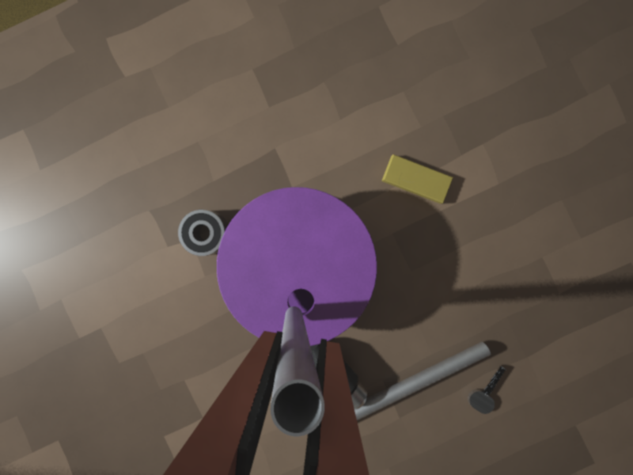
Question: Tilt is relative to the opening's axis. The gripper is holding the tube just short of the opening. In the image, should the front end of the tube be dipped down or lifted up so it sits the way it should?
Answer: up

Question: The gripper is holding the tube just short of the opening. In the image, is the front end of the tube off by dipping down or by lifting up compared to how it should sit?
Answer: down

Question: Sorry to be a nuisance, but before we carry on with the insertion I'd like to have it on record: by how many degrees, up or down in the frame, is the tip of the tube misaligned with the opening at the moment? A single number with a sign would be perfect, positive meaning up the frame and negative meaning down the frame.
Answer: -7°

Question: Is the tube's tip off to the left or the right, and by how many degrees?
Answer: The left, 4°

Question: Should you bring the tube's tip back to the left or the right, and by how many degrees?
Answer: The right, 4°

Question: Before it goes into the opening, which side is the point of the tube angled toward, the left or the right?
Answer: It's angled toward the left.

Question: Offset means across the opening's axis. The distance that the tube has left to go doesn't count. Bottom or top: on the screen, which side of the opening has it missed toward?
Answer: bottom

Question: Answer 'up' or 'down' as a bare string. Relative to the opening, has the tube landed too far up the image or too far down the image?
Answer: down

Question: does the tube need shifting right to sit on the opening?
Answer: yes

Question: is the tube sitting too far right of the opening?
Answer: no
